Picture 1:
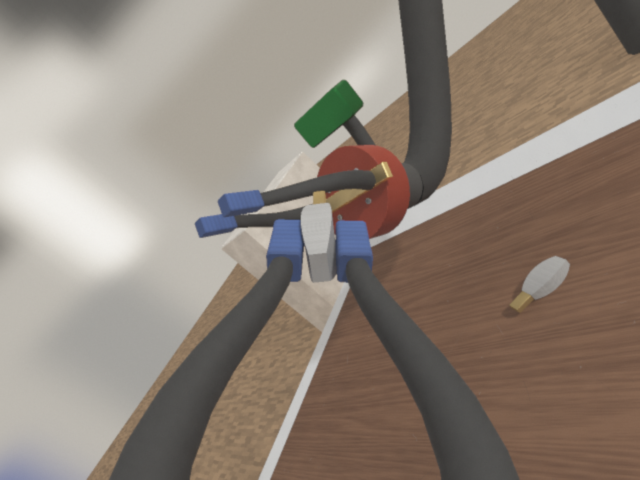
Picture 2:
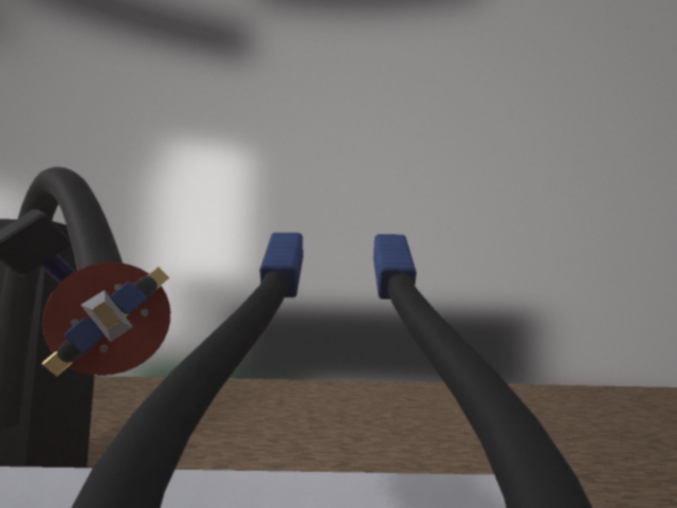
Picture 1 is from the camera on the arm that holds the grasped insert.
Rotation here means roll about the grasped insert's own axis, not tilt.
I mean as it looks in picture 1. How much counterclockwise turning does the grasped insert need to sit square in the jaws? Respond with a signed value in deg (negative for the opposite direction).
-8
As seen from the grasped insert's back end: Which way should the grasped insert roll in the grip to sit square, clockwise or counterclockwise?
clockwise
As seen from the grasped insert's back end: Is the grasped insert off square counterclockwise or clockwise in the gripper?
counterclockwise
